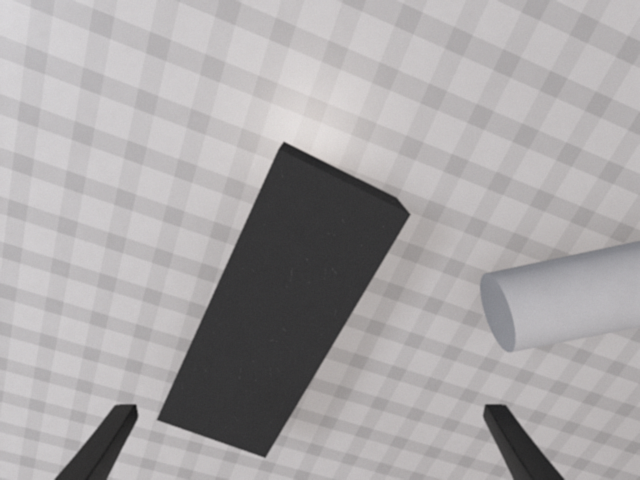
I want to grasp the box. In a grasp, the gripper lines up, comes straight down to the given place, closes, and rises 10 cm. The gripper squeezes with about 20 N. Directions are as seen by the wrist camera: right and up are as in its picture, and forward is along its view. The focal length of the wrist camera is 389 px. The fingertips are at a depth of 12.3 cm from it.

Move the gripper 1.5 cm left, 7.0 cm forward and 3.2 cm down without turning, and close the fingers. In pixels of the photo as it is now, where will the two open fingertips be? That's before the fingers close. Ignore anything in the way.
[173, 413] and [393, 413]

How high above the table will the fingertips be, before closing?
0.6 cm

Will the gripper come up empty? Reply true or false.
true

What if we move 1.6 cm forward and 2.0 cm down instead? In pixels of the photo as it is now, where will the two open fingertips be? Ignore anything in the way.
[159, 447] and [464, 446]

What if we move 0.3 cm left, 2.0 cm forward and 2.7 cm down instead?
[156, 461] and [453, 460]
